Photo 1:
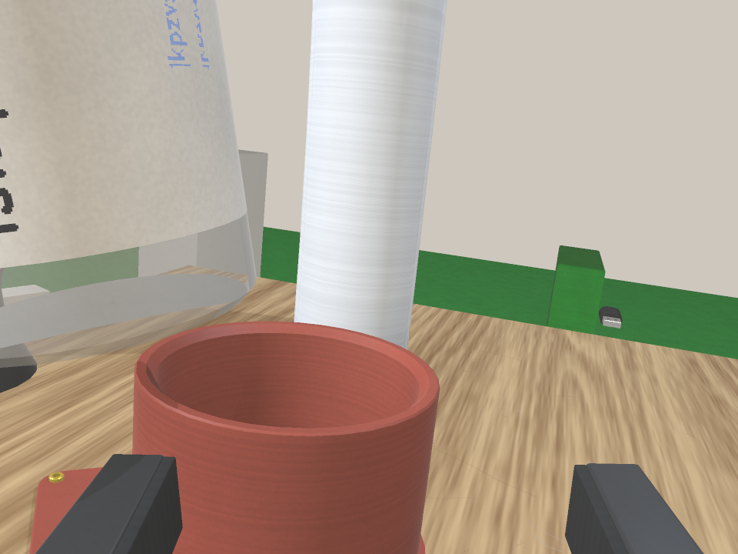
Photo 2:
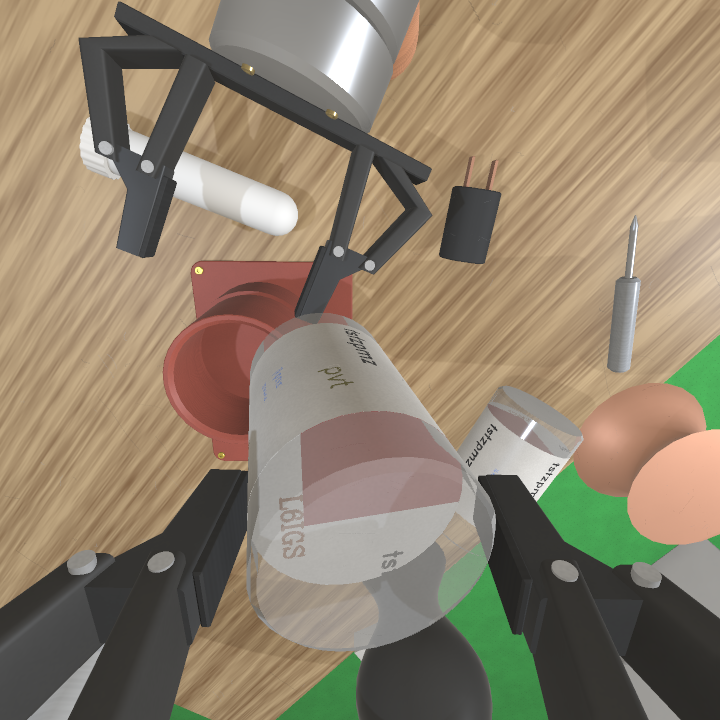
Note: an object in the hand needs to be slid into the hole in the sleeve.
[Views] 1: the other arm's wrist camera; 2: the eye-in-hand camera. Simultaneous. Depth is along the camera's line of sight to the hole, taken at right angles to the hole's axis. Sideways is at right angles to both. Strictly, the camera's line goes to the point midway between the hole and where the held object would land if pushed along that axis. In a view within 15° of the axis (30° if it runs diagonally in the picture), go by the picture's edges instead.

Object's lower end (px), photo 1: (99, 311)
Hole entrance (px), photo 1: (291, 365)
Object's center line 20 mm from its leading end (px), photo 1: (76, 200)
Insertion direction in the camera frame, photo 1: [-0.10, 0.97, 0.22]
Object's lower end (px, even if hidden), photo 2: (318, 375)
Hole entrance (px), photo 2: (235, 383)
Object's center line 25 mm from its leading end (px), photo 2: (328, 404)
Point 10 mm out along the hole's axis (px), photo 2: (229, 392)
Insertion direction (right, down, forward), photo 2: [-0.04, -0.35, 0.93]
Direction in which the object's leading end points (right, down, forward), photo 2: [-0.23, -0.40, 0.89]
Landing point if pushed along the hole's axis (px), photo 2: (320, 361)
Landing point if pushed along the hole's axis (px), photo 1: (98, 397)

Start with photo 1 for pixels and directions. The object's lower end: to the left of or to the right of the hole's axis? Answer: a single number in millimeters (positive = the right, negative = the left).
-37.6

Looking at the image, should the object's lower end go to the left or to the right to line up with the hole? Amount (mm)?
37.6 mm right

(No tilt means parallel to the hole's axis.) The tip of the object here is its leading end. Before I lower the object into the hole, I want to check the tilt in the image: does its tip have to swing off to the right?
No

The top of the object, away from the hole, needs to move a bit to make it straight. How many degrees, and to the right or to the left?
12° to the right

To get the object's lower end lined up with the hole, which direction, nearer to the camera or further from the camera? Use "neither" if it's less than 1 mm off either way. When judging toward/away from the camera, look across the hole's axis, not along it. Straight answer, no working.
Further
